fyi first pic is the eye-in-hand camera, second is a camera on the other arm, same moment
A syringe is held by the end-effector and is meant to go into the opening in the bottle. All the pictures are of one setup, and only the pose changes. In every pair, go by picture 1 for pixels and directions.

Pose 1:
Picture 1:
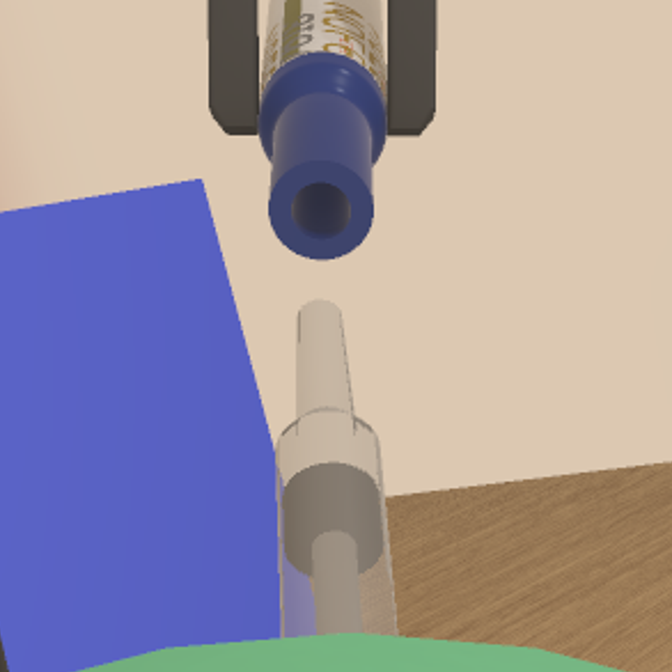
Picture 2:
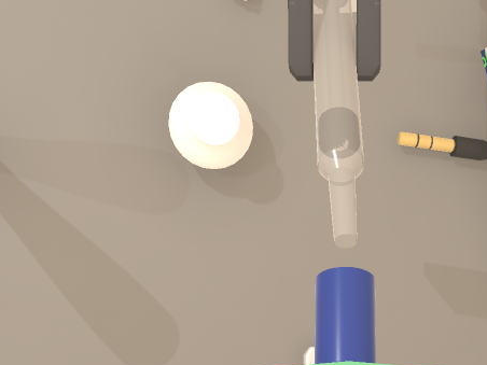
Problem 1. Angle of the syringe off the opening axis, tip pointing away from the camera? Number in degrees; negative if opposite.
-8.9
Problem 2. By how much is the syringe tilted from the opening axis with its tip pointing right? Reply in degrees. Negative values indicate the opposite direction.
-3.0
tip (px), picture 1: (319, 317)
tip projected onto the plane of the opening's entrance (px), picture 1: (320, 264)
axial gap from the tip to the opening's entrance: 11 mm

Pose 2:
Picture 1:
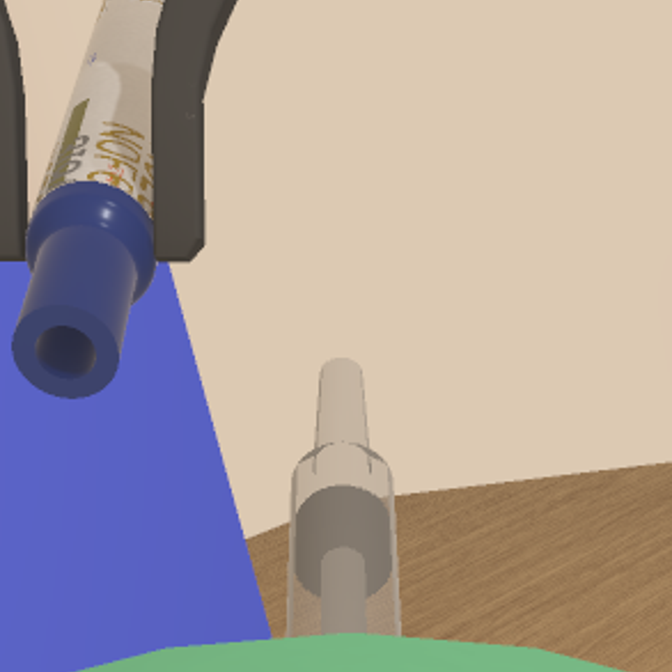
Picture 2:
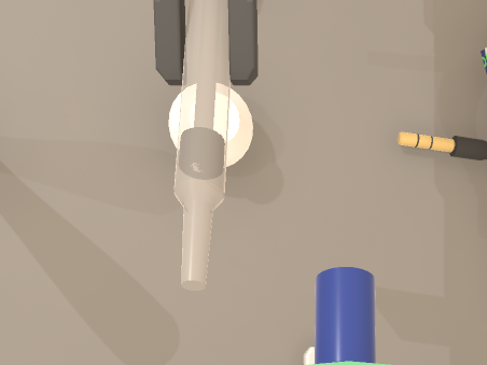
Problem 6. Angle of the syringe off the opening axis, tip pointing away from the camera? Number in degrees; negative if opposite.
0.0
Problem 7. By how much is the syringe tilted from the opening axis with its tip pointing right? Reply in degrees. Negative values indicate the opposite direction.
-0.3
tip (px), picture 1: (341, 376)
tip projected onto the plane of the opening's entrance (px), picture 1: (341, 375)
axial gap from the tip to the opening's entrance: 0 mm

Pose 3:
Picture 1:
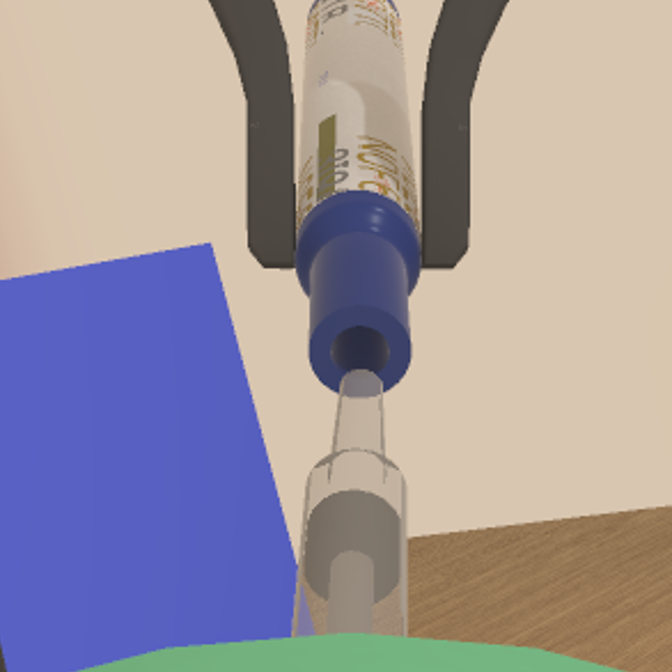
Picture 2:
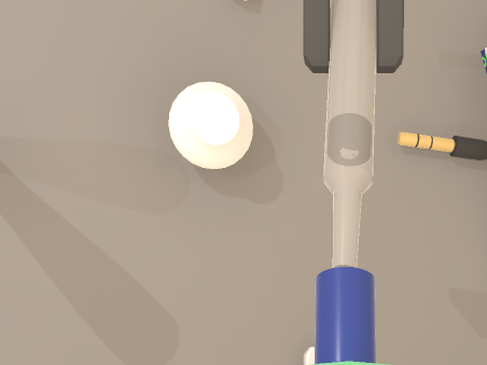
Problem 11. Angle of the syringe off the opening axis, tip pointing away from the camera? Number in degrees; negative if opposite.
+0.1
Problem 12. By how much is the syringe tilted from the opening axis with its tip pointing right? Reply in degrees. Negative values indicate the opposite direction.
+2.0
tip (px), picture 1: (361, 388)
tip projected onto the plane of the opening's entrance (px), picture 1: (361, 372)
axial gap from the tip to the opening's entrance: 3 mm

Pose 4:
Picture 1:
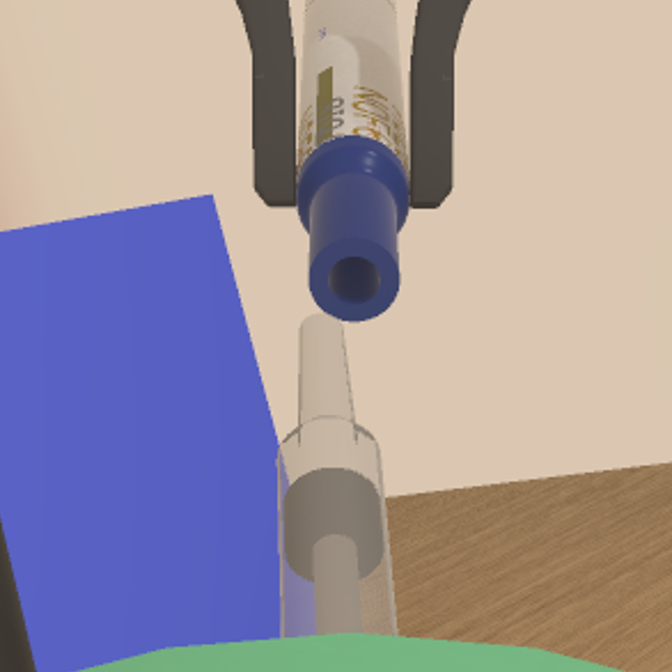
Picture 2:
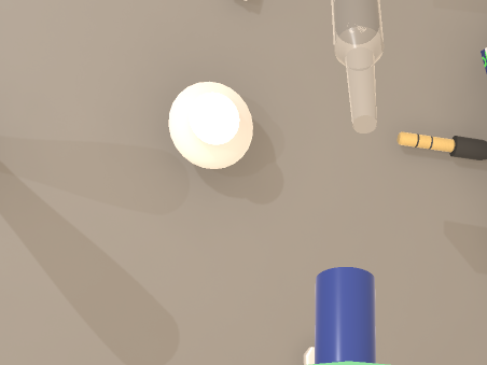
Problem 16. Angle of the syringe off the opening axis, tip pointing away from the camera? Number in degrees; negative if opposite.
-6.9
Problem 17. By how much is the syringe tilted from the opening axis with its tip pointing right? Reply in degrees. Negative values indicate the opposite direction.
-2.6
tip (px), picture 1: (321, 331)
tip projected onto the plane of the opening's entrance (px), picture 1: (323, 211)
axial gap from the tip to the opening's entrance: 27 mm

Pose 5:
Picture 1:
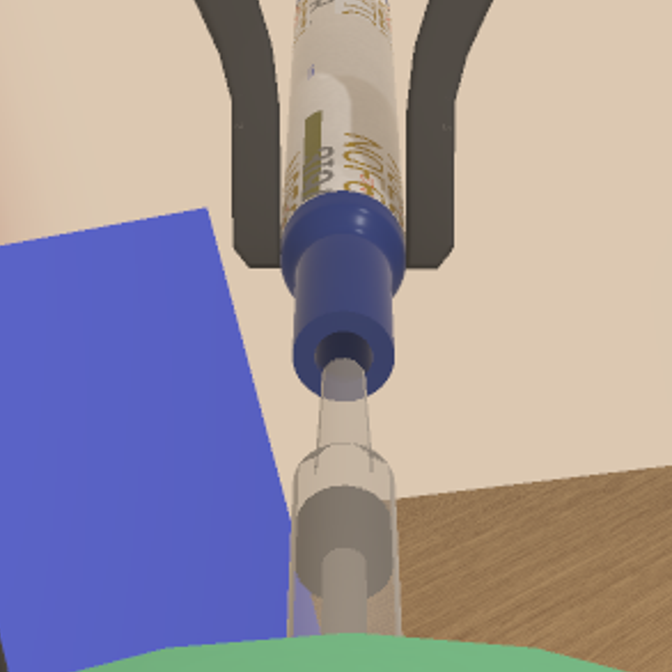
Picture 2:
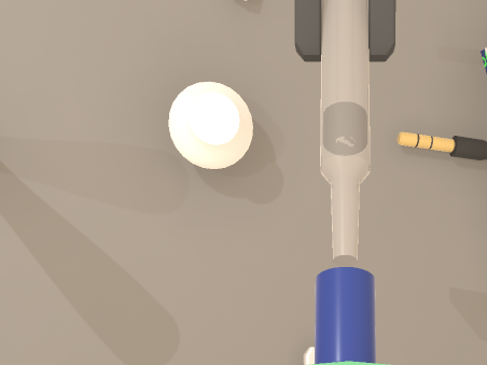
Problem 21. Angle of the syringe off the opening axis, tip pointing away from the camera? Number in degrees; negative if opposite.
0.0
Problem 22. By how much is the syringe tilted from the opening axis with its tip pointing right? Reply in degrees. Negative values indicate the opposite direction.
0.0
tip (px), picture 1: (343, 377)
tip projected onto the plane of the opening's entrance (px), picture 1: (343, 357)
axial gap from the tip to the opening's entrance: 4 mm
